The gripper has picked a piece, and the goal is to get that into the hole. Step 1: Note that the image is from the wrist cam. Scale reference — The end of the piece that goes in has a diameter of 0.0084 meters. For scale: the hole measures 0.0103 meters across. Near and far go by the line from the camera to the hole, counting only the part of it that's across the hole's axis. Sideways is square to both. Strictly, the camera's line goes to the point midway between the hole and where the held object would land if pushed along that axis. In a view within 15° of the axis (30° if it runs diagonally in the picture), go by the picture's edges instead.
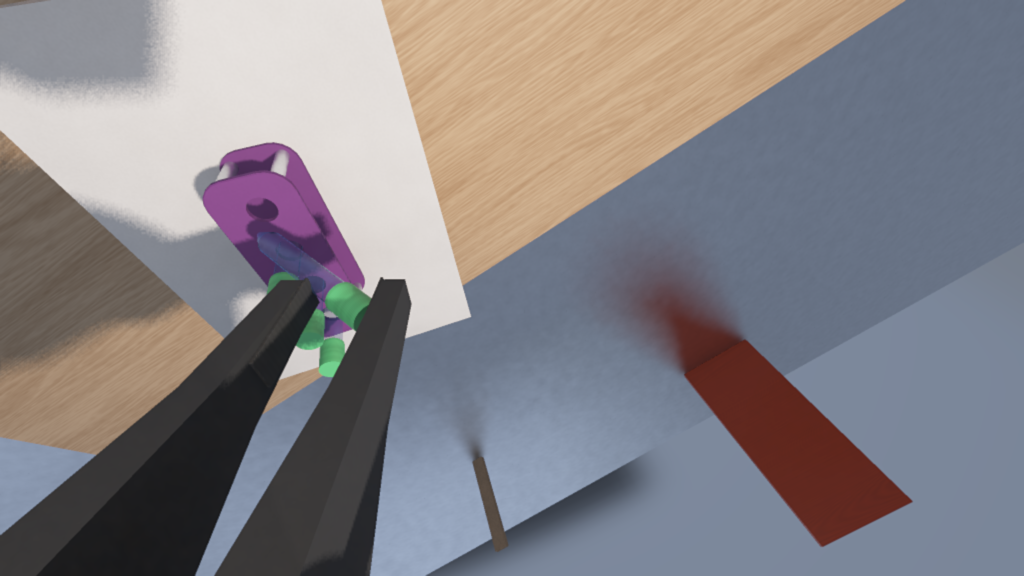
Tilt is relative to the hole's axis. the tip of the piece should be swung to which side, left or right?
right

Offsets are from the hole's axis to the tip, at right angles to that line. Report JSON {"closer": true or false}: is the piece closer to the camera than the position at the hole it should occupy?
{"closer": false}

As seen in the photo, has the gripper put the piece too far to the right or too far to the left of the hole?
It has put it too far to the right.

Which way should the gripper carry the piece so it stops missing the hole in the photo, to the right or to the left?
It should carry it to the left.
